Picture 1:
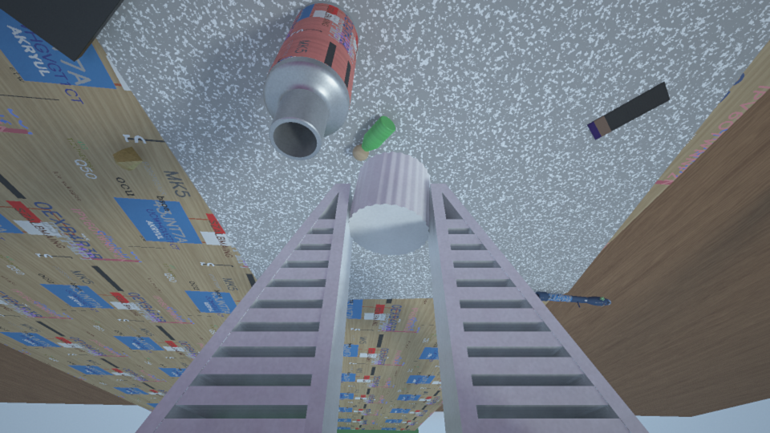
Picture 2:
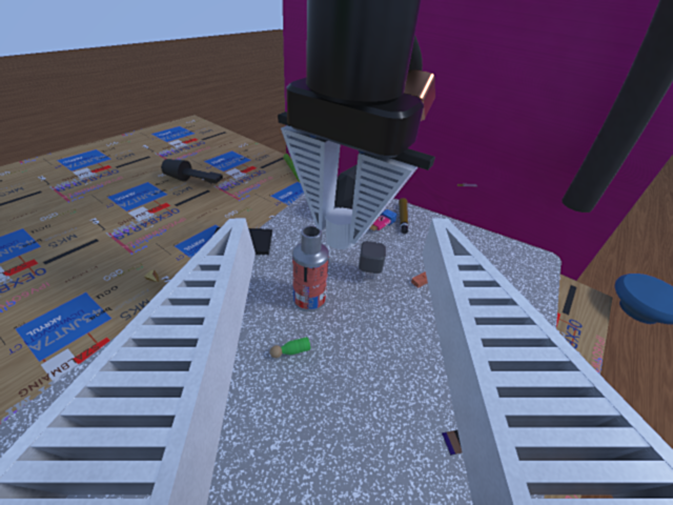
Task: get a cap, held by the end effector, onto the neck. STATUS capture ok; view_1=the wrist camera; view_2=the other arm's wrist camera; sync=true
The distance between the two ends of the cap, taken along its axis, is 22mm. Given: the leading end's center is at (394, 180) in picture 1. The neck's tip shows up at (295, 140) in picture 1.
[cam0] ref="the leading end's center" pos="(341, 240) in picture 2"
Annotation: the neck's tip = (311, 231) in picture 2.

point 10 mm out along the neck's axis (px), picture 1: (289, 159)
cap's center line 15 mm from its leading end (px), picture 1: (390, 213)
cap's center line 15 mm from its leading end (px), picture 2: (341, 224)
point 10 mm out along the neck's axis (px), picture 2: (311, 222)
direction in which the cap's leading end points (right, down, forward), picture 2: [0.01, 0.79, 0.61]
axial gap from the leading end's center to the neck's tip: 1.2 cm
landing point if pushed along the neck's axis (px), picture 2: (340, 251)
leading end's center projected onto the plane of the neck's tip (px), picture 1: (393, 158)
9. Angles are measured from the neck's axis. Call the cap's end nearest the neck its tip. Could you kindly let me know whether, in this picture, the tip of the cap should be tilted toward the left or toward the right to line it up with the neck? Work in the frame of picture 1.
The tip should be tilted toward the left.
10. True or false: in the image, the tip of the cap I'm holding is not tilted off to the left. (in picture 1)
True
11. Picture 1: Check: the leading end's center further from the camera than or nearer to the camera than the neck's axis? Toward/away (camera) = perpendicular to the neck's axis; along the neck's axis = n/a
further
